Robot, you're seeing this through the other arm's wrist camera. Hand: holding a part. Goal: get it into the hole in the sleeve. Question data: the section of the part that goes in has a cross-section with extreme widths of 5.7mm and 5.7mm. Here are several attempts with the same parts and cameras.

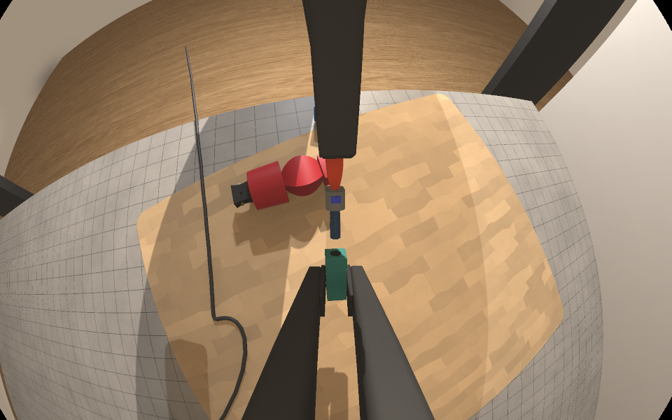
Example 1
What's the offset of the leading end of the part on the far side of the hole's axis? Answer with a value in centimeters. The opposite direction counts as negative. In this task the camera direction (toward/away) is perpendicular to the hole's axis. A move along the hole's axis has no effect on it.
0.00
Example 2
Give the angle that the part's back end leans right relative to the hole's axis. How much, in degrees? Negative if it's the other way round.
0
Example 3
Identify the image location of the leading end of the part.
[335, 237]
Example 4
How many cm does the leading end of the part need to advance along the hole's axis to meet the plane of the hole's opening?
1.05 cm

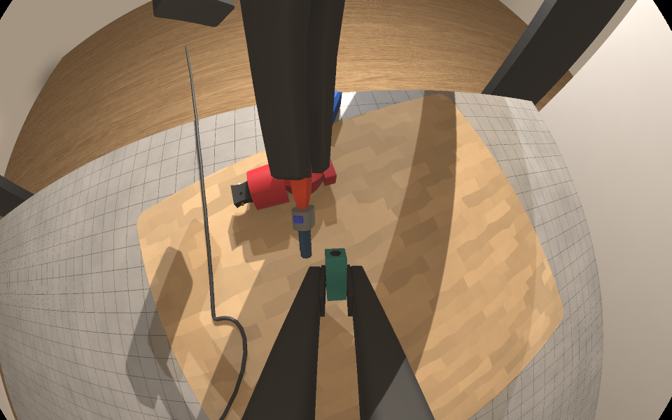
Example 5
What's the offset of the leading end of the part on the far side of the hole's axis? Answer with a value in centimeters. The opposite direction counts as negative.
-0.48
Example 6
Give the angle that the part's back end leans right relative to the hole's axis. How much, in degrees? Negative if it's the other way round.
0
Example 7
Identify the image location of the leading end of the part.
[306, 256]
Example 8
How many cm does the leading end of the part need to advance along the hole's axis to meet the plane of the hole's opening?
0.18 cm

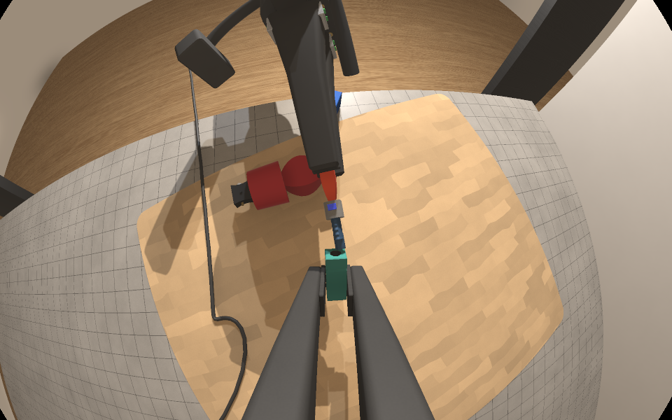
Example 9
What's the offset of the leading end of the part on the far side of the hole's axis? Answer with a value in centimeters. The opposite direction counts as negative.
0.15
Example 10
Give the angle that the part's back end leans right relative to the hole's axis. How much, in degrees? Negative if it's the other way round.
-9
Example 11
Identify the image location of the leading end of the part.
[340, 249]
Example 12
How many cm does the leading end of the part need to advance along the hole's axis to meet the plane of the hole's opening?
0.19 cm

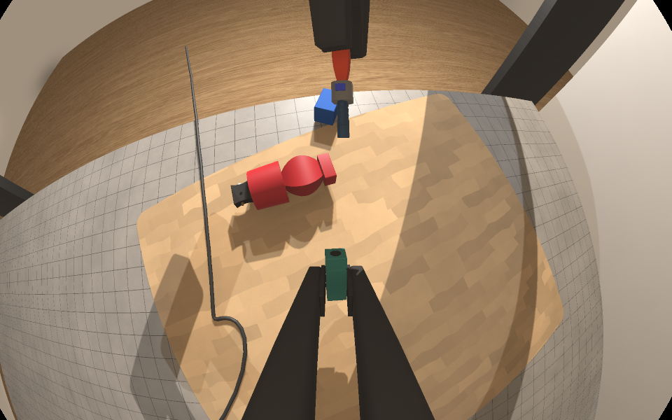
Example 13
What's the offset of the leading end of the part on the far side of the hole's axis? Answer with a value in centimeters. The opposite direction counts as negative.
0.06
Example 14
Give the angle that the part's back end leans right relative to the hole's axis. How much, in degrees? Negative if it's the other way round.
0
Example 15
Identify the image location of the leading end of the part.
[343, 137]
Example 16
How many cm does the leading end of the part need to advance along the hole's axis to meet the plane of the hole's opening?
6.47 cm

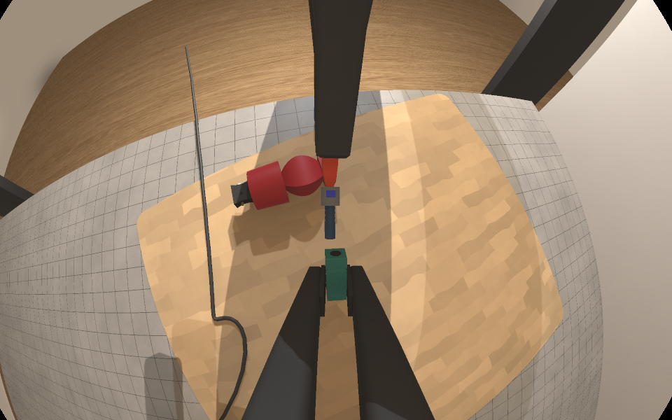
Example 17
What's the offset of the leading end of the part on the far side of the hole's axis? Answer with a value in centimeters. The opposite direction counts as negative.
-0.30
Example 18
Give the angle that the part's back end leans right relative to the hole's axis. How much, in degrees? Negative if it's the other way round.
1
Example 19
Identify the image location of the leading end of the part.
[330, 238]
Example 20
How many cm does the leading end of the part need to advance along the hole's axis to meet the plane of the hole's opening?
1.13 cm

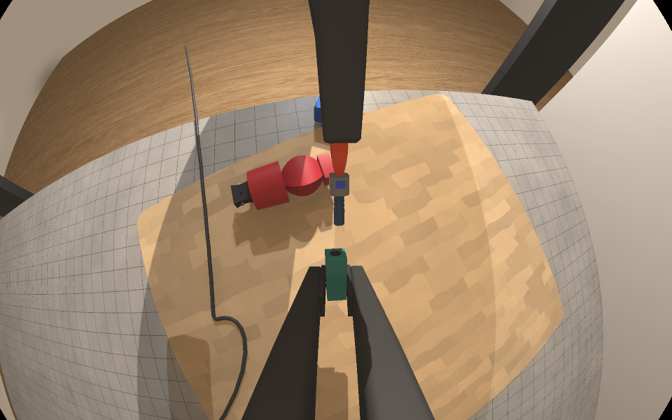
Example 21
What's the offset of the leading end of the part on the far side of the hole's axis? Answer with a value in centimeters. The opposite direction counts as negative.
0.29
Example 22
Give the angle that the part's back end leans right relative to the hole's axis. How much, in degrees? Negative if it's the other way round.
0
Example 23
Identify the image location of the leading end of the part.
[339, 223]
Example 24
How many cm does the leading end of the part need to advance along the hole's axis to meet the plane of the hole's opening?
1.73 cm

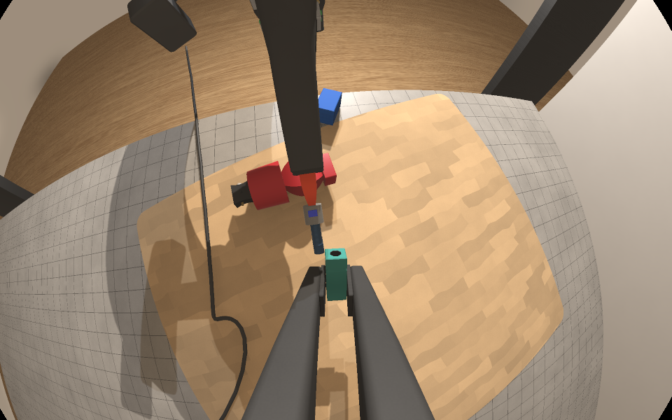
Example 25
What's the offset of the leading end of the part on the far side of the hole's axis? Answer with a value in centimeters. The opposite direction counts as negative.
-0.04
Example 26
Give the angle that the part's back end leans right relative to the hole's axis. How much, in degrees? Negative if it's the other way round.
-6
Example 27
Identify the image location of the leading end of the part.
[319, 252]
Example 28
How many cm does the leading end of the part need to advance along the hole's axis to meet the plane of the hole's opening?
0.09 cm

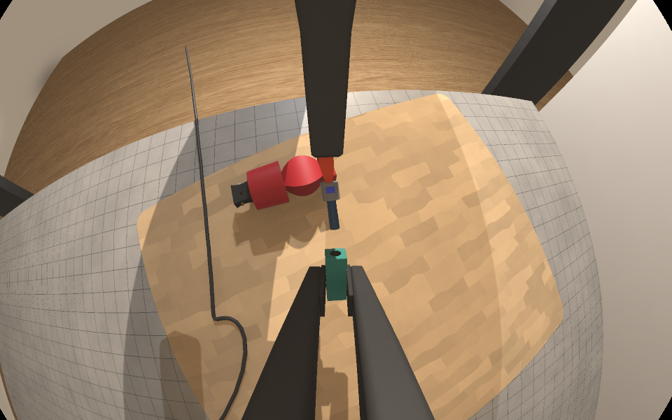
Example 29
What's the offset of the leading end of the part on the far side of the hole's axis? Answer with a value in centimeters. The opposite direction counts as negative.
1.04
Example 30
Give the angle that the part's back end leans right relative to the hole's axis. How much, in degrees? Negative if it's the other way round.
-6
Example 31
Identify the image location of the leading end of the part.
[334, 228]
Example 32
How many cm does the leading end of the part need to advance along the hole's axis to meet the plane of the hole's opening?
1.10 cm
